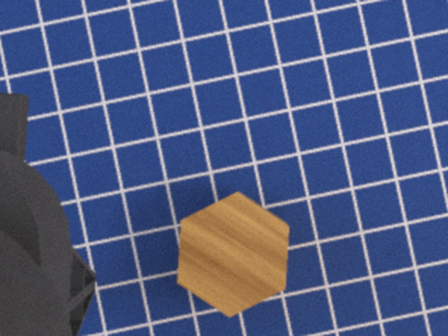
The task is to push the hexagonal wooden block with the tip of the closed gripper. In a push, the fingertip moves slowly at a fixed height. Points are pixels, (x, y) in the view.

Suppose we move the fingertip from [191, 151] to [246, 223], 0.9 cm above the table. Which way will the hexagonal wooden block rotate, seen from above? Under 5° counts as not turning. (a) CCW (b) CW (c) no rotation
b
